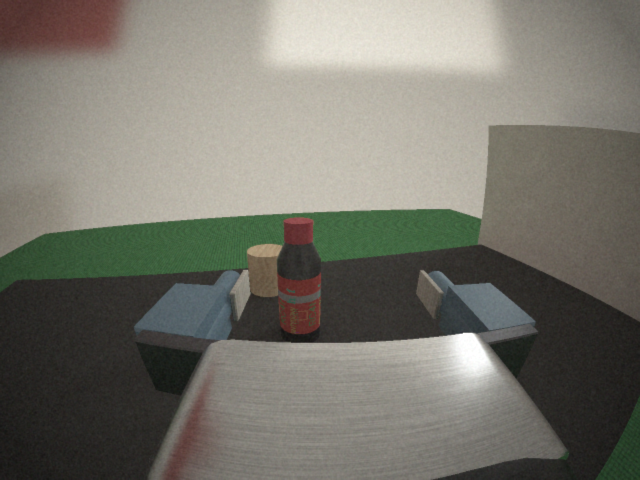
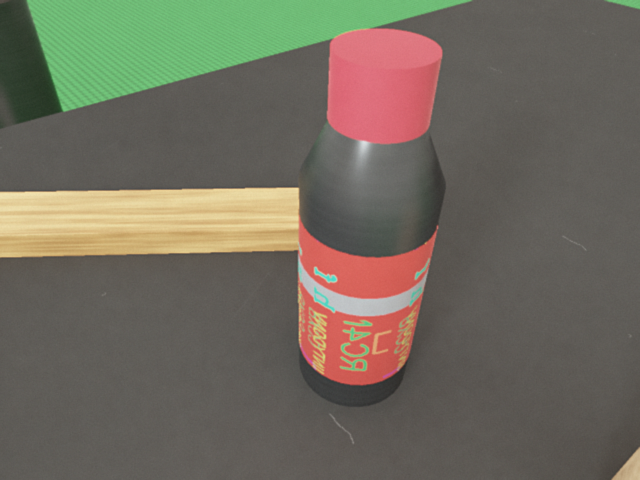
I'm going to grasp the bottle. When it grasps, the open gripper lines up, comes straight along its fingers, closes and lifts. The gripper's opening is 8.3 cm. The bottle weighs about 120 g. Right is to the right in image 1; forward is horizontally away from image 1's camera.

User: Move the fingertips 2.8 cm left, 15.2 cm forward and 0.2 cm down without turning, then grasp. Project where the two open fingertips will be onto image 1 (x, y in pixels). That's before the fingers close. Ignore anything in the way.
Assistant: [259, 217] and [340, 218]

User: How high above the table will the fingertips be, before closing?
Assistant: 12.7 cm

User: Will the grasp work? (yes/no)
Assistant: yes

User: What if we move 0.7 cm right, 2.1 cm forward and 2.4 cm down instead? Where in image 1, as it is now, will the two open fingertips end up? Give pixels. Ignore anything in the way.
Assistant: [272, 303] and [410, 302]

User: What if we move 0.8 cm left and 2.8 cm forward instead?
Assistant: [246, 260] and [389, 261]

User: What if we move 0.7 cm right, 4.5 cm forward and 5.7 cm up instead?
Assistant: [275, 160] and [412, 164]

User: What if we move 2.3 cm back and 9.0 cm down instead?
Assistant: [260, 429] and [398, 426]
